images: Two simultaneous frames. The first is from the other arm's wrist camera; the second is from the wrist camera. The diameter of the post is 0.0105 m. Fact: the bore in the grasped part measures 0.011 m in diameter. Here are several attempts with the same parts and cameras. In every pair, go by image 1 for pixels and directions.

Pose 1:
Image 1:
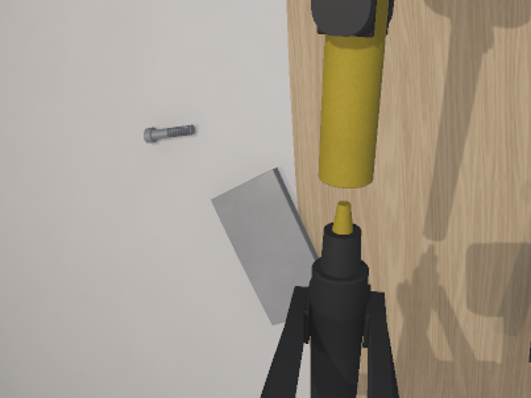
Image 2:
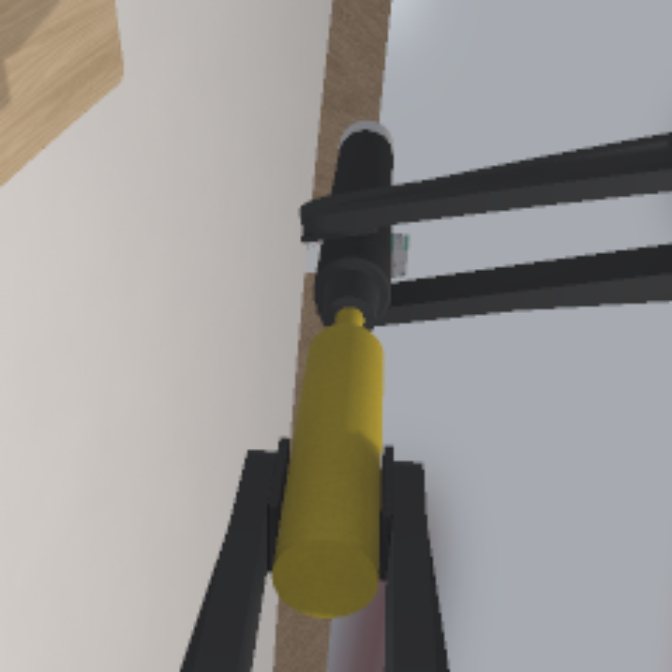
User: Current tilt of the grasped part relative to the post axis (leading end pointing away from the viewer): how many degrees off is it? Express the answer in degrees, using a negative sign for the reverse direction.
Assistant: 0

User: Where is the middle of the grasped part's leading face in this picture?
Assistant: (345, 178)

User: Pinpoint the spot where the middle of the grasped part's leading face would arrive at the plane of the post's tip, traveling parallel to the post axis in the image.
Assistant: (344, 203)

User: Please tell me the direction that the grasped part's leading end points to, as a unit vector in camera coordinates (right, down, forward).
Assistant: [-0.07, 0.87, 0.50]

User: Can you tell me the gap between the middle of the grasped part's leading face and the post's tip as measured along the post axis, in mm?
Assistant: 6 mm

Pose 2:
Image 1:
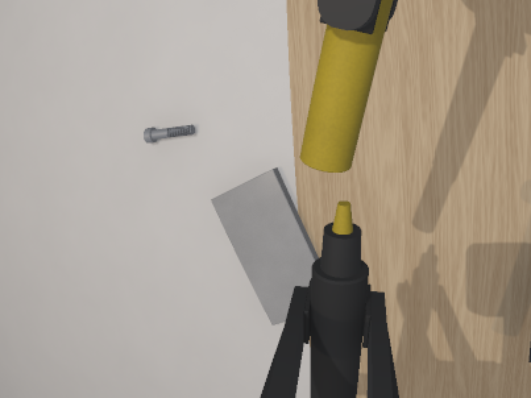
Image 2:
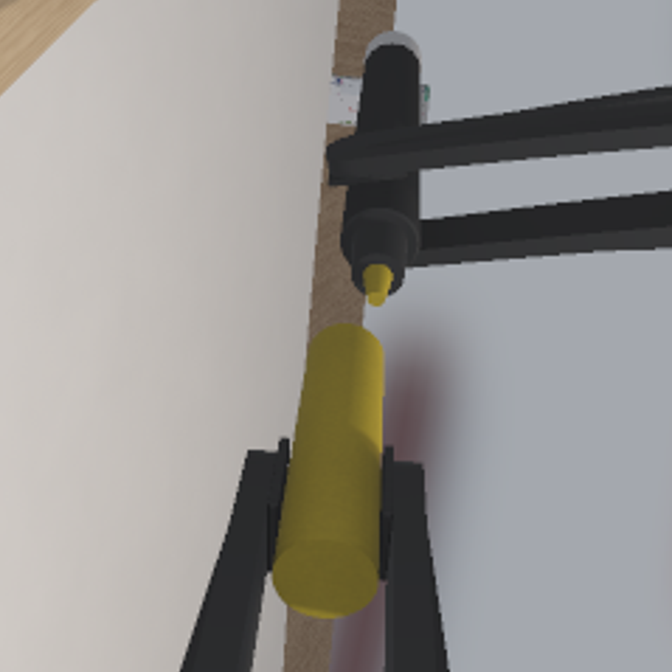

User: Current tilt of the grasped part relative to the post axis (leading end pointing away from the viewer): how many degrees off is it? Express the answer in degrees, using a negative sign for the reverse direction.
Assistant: +3

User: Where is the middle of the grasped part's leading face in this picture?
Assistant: (325, 161)

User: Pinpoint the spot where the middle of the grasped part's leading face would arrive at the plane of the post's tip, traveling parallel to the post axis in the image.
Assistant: (324, 192)

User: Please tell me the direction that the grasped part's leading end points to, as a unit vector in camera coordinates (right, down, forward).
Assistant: [-0.22, 0.82, 0.52]

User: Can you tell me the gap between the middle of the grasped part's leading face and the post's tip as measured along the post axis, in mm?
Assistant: 8 mm

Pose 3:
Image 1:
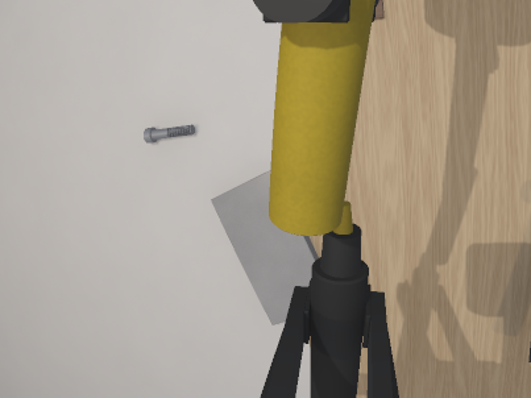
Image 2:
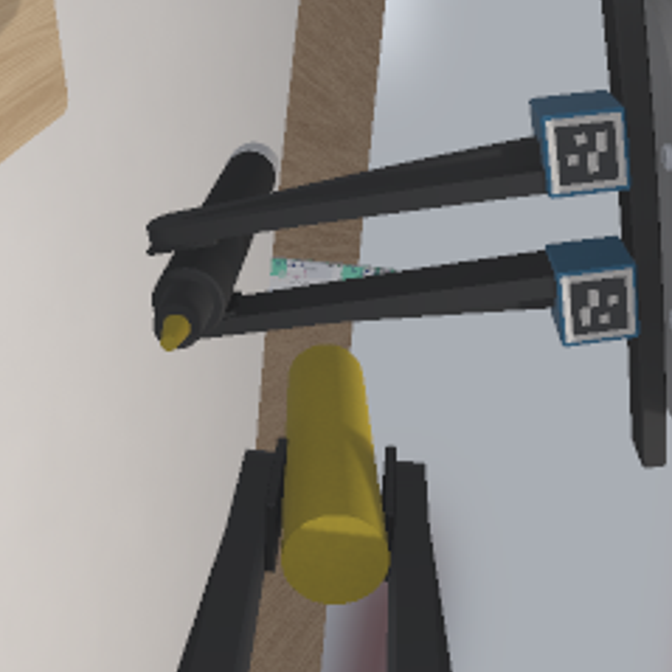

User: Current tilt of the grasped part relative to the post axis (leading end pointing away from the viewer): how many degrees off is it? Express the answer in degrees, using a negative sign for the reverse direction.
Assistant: +6

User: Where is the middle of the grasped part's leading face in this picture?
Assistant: (305, 216)

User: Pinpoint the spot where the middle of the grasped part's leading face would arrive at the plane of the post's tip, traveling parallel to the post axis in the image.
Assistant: (304, 264)

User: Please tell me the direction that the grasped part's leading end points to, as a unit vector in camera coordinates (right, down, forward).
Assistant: [-0.14, 0.81, 0.57]

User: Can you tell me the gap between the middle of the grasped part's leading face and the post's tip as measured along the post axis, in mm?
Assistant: 10 mm

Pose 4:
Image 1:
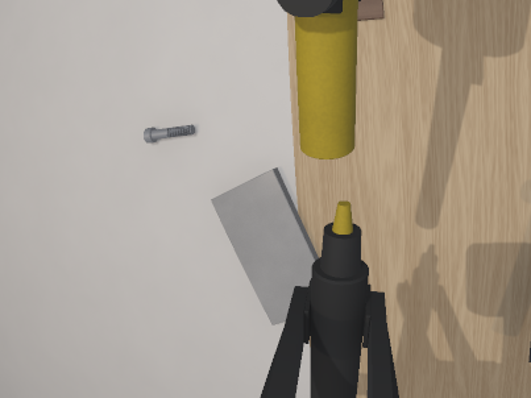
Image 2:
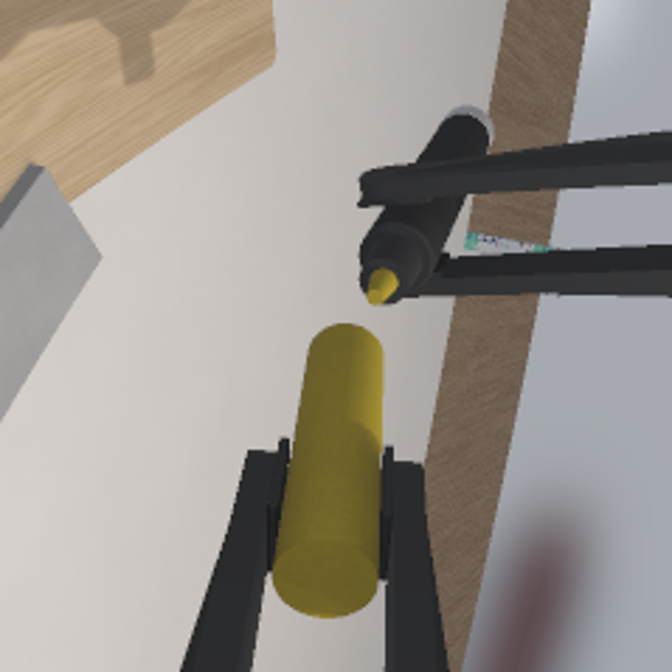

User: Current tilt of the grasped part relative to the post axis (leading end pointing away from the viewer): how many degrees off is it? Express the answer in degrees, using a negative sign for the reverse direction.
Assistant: +11

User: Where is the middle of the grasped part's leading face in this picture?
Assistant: (327, 146)

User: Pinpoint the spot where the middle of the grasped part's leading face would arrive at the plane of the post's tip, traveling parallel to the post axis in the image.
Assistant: (325, 197)

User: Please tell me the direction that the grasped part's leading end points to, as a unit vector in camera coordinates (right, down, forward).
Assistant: [-0.02, 0.75, 0.66]

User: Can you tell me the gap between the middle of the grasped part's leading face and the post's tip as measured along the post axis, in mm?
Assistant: 13 mm
